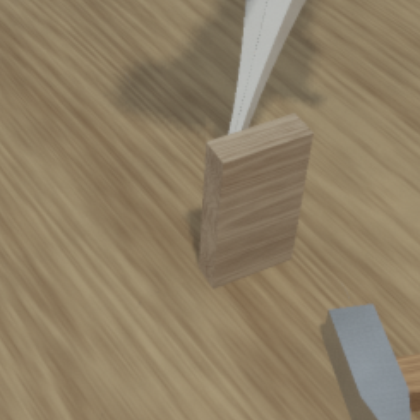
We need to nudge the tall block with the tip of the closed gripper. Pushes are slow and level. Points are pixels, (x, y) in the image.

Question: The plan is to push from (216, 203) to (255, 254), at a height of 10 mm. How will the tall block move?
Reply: It slides, and turns clockwise by about 25° (seen from above).
